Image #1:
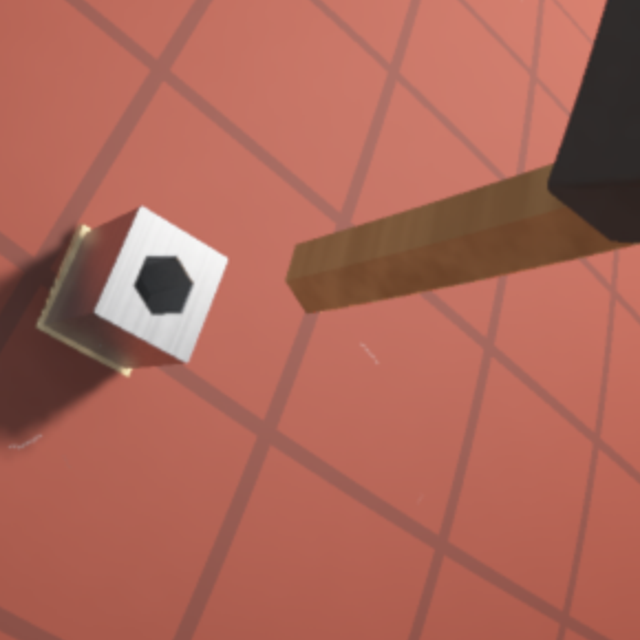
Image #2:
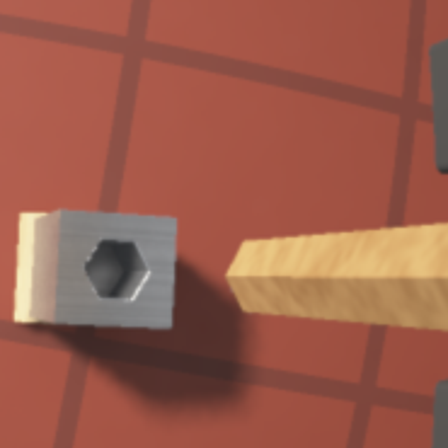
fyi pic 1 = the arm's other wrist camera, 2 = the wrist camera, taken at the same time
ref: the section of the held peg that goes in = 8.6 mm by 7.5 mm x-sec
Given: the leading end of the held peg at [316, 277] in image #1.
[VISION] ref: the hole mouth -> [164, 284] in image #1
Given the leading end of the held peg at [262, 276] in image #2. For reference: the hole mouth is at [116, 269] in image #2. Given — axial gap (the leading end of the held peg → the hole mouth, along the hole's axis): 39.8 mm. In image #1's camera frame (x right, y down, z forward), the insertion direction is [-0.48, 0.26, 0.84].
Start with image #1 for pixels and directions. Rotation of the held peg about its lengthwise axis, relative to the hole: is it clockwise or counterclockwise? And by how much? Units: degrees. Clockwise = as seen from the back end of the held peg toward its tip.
3 degrees counterclockwise
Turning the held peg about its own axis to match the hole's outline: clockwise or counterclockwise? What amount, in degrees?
3 degrees clockwise
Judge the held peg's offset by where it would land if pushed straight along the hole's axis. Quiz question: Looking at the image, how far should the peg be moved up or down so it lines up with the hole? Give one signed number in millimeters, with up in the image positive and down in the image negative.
+3.9 mm
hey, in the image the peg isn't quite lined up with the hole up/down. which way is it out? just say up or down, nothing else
down
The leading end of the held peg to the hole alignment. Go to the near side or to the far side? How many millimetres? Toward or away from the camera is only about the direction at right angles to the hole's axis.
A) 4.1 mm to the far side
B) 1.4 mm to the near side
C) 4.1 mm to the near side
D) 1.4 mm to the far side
A
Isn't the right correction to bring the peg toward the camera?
No
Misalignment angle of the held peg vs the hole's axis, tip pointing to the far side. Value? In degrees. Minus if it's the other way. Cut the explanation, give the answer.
0
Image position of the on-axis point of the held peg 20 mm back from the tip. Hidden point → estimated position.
[454, 242]
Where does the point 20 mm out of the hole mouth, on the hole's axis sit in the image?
[237, 263]
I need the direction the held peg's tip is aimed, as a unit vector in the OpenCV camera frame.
[-0.48, 0.26, 0.84]
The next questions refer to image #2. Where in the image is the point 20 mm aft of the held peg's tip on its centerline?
[352, 276]
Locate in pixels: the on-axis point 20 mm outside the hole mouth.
[158, 268]
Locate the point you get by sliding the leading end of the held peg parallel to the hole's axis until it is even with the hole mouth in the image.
[152, 276]
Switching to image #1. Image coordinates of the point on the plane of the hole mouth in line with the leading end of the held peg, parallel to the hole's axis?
[147, 315]
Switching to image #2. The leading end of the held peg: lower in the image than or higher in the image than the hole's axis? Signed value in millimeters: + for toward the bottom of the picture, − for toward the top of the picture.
1.0
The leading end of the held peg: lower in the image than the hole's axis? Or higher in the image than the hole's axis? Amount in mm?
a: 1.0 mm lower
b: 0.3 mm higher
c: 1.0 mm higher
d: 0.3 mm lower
a
